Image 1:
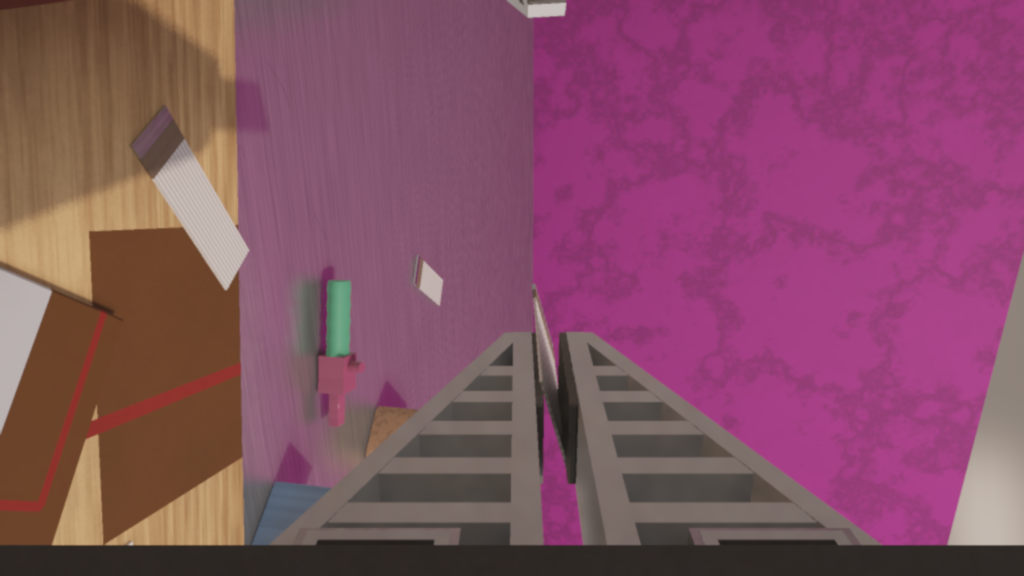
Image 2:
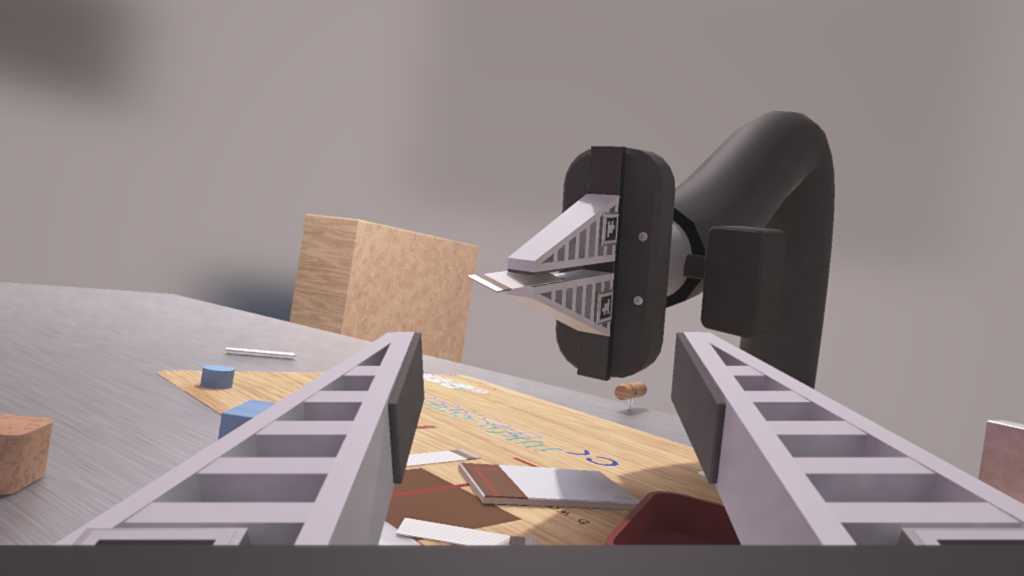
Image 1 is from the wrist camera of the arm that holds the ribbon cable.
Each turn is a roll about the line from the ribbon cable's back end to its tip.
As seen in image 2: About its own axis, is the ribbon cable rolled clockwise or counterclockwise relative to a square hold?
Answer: clockwise
